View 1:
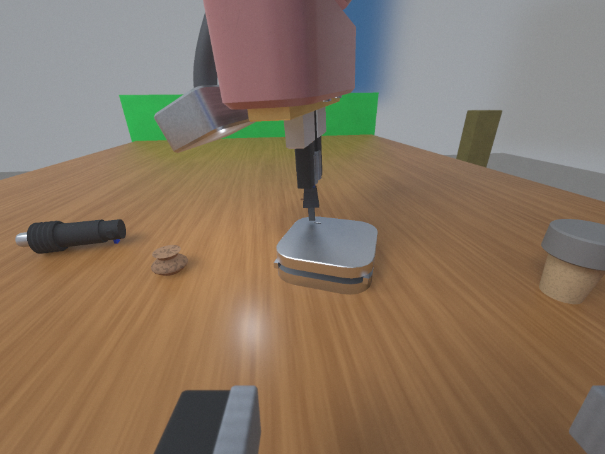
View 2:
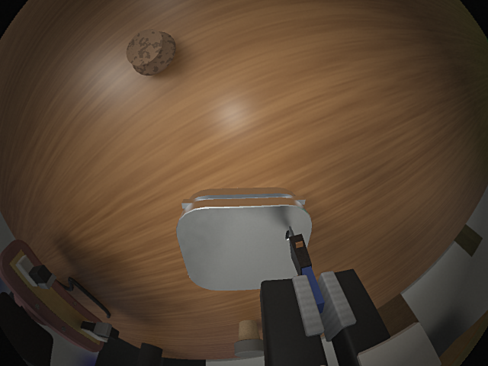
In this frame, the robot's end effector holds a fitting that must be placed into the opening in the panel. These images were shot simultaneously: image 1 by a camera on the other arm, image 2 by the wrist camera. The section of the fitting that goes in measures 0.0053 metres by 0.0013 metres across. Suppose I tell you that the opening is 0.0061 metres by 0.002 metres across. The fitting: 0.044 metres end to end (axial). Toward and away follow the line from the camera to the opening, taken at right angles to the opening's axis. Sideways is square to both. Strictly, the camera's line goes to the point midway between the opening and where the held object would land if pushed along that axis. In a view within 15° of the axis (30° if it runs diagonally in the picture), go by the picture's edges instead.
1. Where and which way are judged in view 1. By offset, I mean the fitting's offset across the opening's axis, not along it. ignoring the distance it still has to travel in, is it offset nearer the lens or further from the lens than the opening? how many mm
further from the lens, 1.4 mm
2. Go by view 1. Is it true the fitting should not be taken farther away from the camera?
Yes
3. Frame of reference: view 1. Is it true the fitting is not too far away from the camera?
No
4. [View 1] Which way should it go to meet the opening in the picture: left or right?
Right
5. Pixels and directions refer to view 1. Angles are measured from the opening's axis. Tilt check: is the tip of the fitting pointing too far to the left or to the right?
right
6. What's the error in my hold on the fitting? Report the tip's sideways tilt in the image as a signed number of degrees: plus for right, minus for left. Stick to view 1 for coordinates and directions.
3°
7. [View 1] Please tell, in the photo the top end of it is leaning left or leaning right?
left
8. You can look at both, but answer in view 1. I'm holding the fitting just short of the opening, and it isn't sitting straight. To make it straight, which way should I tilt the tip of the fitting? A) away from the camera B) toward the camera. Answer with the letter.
B
